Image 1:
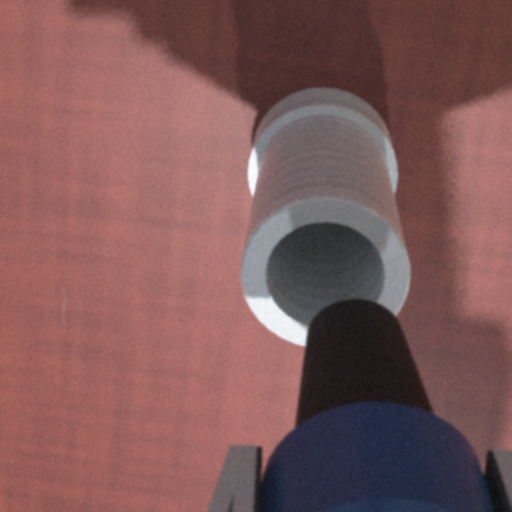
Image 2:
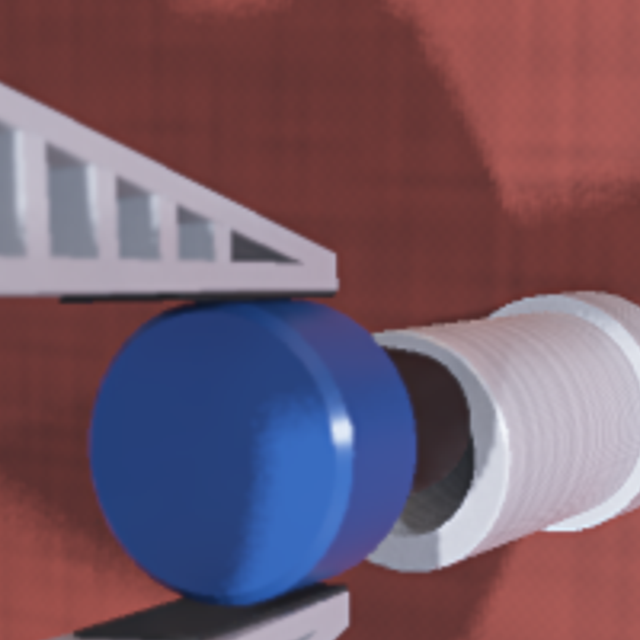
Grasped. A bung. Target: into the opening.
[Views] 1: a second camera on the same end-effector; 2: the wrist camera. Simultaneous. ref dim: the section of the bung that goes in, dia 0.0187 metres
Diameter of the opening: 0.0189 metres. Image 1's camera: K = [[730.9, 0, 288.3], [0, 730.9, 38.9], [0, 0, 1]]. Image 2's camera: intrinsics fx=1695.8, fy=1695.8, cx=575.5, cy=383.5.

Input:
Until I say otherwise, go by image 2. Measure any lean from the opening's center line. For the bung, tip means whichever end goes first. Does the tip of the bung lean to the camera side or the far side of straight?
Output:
It leans to the far side, by 5°.

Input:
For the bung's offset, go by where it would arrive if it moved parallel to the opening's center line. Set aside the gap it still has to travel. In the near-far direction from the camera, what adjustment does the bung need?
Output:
Move it farther from the camera.

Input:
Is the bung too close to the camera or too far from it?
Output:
Too close

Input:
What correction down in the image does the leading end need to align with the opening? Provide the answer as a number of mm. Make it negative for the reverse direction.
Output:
+3.3

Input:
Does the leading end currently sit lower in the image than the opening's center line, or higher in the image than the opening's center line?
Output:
higher
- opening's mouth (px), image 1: [325, 276]
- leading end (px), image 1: [354, 338]
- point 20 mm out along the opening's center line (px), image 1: [327, 361]
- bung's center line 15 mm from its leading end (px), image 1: [364, 420]
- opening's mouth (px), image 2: [400, 452]
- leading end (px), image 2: [407, 419]
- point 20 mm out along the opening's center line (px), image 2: [295, 479]
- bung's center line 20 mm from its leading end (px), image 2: [312, 436]
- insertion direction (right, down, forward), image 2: [0.43, -0.10, 0.90]
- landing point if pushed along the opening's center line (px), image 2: [442, 411]
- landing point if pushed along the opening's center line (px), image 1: [352, 309]
